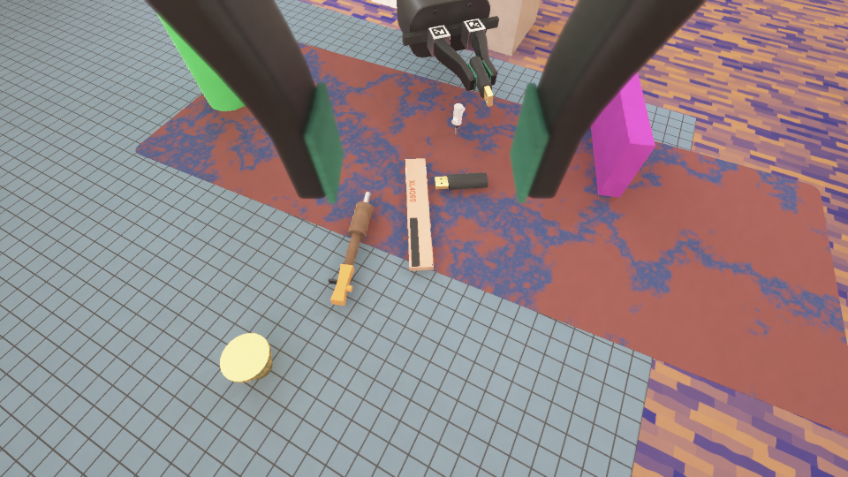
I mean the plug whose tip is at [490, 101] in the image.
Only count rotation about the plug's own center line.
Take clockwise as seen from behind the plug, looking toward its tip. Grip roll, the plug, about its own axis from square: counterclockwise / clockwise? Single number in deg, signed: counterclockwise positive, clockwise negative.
-9
